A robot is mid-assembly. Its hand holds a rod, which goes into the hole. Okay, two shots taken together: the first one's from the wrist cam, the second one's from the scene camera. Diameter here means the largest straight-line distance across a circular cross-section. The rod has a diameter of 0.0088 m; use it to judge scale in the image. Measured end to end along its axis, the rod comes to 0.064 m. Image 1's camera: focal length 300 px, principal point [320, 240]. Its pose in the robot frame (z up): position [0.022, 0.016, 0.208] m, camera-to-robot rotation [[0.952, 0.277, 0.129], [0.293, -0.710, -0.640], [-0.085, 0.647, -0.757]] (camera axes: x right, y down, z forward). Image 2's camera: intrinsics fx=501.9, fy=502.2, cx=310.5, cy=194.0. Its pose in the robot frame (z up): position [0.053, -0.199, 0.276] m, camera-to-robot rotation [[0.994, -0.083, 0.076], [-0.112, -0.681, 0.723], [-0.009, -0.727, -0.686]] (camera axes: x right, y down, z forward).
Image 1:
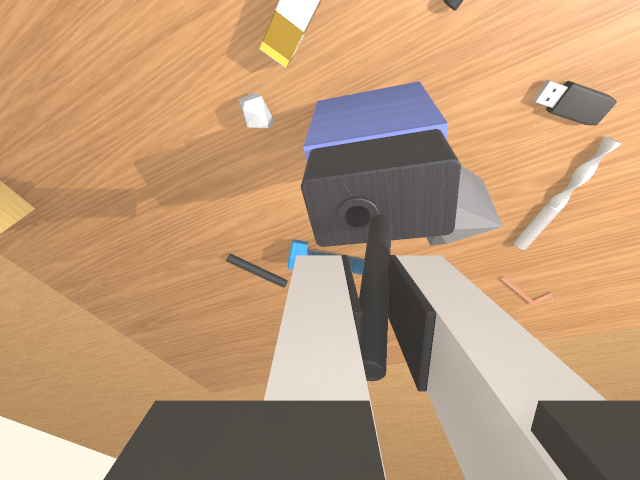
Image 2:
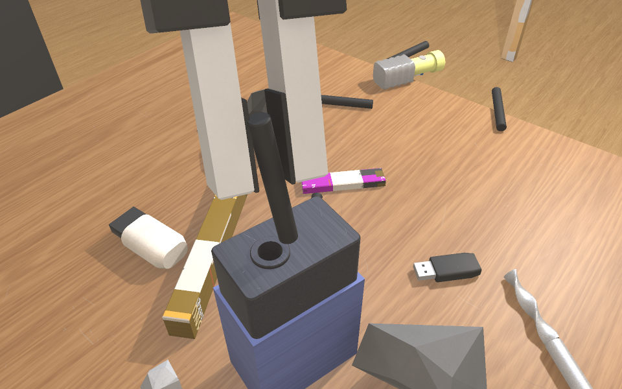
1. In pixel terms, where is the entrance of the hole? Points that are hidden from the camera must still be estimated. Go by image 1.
[357, 216]
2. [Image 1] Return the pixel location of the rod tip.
[380, 223]
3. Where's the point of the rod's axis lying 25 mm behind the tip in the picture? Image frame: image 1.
[376, 264]
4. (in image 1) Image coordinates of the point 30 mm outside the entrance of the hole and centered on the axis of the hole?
[358, 268]
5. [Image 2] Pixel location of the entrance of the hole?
[270, 250]
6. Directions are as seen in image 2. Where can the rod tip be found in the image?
[288, 237]
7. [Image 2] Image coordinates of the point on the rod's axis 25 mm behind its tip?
[278, 197]
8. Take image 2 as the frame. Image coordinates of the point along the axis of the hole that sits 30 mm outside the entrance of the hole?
[265, 202]
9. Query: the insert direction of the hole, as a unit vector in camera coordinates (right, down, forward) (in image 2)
[0.01, 0.73, 0.69]
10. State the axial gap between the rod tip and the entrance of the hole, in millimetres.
4.2 mm
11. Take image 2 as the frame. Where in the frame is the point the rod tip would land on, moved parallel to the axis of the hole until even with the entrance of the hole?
[288, 243]
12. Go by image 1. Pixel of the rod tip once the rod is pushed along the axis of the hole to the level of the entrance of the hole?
[379, 217]
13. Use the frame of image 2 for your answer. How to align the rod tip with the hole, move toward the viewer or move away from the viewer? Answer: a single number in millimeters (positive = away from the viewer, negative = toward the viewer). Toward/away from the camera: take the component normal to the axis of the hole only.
-3.2
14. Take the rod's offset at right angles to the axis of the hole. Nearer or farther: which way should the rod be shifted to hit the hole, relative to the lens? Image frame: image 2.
Nearer
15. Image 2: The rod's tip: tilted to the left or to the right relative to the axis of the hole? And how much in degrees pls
right, 7 deg
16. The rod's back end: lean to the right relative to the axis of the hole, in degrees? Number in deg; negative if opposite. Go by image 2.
-7
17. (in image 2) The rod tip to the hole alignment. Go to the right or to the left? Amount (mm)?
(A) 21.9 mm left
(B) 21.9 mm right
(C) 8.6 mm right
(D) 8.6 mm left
D
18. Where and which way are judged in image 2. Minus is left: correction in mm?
-8.6 mm
